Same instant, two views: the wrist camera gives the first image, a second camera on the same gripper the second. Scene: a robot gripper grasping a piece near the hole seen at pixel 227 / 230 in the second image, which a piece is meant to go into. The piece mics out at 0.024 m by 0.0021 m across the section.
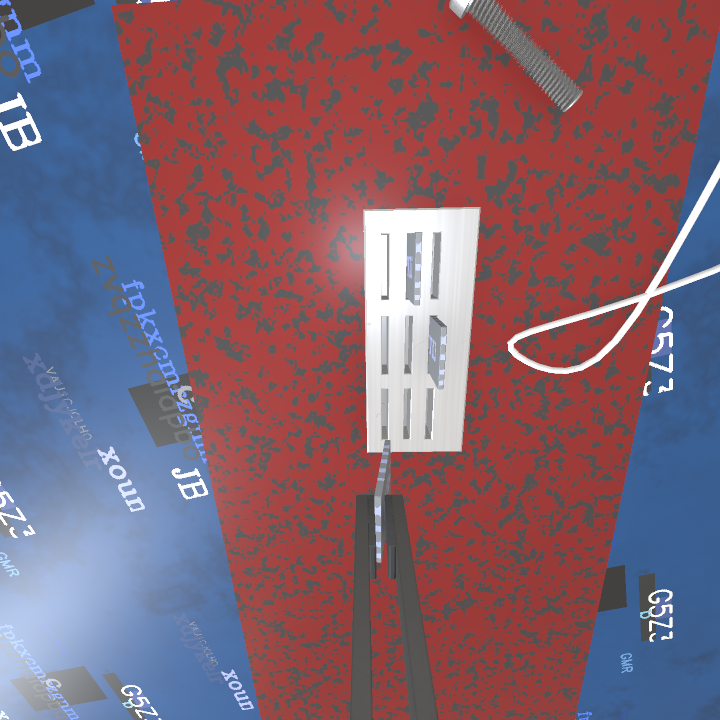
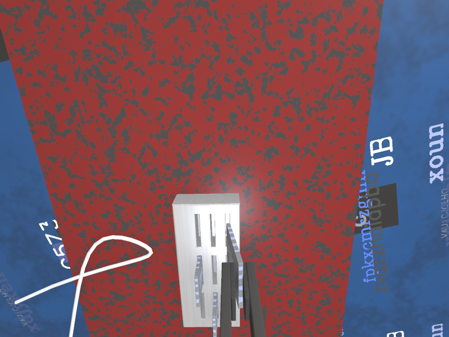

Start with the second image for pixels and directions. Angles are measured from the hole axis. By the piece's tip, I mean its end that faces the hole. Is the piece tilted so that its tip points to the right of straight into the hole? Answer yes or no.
no
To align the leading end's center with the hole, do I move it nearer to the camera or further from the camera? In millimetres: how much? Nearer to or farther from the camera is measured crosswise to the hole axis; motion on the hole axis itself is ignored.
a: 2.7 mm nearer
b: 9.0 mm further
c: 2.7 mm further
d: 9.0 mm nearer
b
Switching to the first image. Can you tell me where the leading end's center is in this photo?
[387, 467]
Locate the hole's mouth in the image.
[385, 415]
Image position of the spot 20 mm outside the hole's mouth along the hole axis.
[388, 438]
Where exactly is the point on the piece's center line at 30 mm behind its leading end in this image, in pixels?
[378, 525]
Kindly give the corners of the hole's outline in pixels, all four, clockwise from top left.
[381, 389], [388, 389], [388, 439], [381, 439]
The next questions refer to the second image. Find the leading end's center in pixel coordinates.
[228, 242]
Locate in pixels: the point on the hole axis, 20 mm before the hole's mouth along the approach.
[227, 249]
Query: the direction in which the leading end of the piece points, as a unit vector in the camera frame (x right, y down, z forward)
[-0.15, -0.30, 0.94]
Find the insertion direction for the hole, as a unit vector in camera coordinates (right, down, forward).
[0.01, -0.30, 0.95]
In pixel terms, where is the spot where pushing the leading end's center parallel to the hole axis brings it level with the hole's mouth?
[228, 218]
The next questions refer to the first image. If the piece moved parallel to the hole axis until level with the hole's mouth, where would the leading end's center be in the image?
[383, 433]
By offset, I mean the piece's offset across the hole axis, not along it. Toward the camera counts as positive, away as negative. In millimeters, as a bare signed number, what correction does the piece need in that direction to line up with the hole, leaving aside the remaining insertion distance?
8.9
